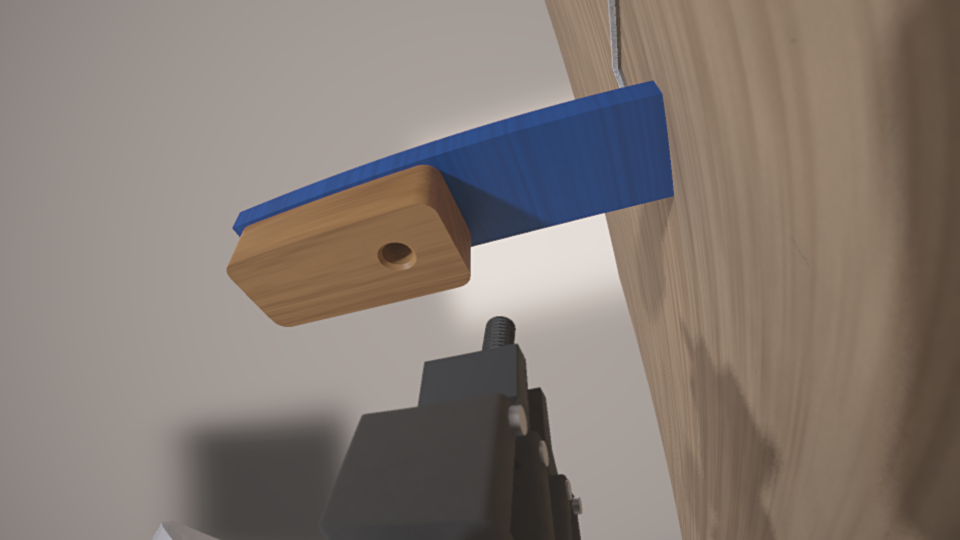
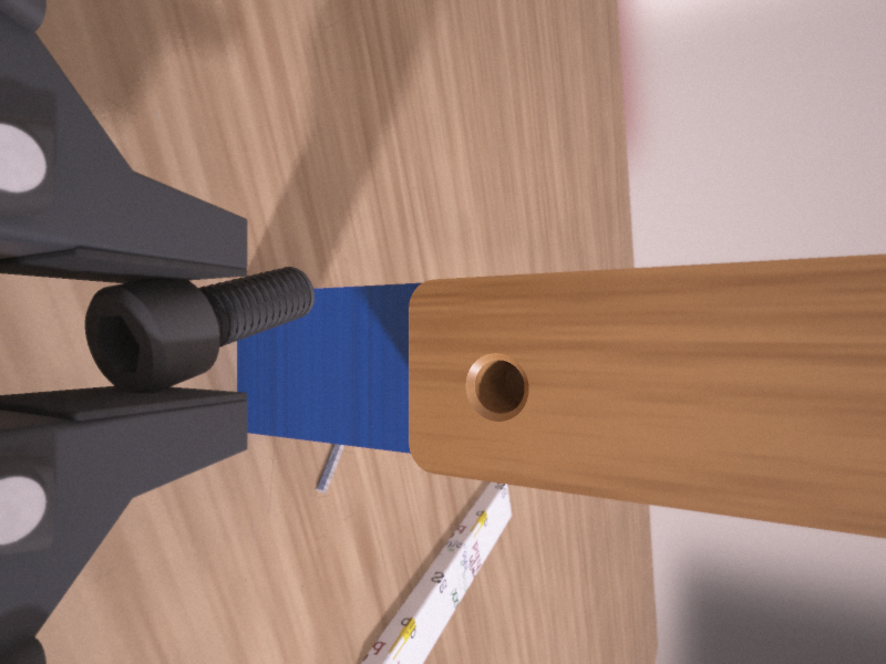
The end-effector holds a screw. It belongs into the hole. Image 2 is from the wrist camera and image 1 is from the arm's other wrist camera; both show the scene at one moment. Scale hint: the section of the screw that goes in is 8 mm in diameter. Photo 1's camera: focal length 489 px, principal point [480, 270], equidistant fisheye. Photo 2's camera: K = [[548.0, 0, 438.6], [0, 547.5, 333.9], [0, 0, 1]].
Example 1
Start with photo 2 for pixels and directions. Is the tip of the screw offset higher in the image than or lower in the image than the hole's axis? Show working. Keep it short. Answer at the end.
Tip at [294, 292], hole at [496, 387]
Gap along the axis ≈ 19.6 mm
Pushed straight in, it lands at [372, 299]
Its miss has a component of 90.1 px toward the top of the picture
Scale that way ≈ 5.85 px/mm
Offset = 90.1 / 5.85 = 15.4 mm
=> higher

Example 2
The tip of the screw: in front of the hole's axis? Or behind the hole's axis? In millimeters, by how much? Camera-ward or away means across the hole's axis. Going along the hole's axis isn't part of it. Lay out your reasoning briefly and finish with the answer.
Photo 2: tip at [294, 292], hole at [496, 387]
Photo 1: tip at [500, 327], hole at [396, 256]
Let g be the gap along the axis, d the offset away from photo 2's camera, and s the offset downward in photo 2
s ≈ -15.4 mm
In photo 2 it looks 26.4 mm out along the axis: 0.4 g + 0.89 d + 0.2 s = 26.4
In photo 1 it looks 13.8 mm out along the axis: 0.72 g - 0.38 d - 0.58 s = 13.8
Solving: g = 19.6 mm, d = 24.3 mm
=> 24.3 mm behind

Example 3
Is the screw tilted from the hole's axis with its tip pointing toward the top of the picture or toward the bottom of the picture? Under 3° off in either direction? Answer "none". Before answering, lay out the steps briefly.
Tip at [294, 292]
20 mm back along its center line: [183, 325]
If it were straight, that would be at [174, 280]
The difference has a component of 44.6 px toward the bottom of the picture
At about 8.39 px/mm, that's 44.6 / 8.39 = 5.3 mm
Its rear end leans asin(5.3 / 20) = 15° that way, so its tip points toward the top of the picture
=> up

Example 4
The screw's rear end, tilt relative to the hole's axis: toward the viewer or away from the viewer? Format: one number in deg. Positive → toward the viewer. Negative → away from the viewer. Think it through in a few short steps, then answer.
If it were straight, the screw would be seen about 44° from end-on
It's seen about 42° from end-on
Its rear end leans 44 - 42 = 2° toward the viewer, so its tip points away from the viewer
=> 2

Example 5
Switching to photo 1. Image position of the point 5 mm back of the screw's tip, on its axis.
[499, 339]

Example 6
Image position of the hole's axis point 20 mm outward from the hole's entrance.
[388, 314]

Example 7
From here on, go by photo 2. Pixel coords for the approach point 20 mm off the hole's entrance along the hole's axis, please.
[434, 400]

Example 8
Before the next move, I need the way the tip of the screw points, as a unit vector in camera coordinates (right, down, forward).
[0.44, -0.27, 0.86]

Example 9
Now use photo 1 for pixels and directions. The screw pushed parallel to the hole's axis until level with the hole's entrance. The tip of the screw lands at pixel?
[498, 270]

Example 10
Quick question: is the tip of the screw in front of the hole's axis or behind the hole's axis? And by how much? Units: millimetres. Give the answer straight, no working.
3.7 mm behind

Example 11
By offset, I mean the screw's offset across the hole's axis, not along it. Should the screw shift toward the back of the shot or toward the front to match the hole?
Toward the front

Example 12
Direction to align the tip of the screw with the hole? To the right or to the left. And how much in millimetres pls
28.3 mm left

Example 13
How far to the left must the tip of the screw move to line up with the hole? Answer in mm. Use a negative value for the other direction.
28.3
